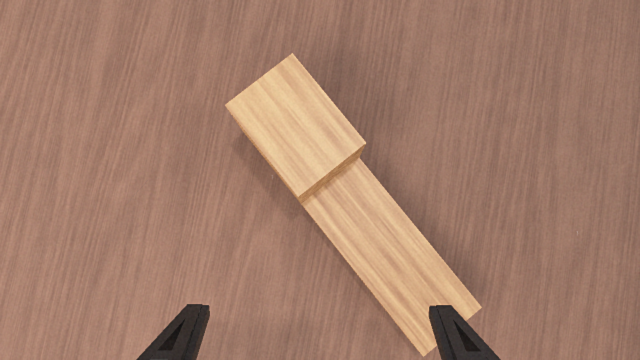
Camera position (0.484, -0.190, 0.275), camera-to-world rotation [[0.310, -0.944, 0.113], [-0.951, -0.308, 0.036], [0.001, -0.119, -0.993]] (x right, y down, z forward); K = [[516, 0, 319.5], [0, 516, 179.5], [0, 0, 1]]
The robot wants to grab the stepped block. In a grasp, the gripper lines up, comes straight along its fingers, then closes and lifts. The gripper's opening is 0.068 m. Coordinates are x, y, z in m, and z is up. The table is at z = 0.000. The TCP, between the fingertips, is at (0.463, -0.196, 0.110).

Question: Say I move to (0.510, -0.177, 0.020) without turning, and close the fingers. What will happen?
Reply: It slips out as the fingers close.
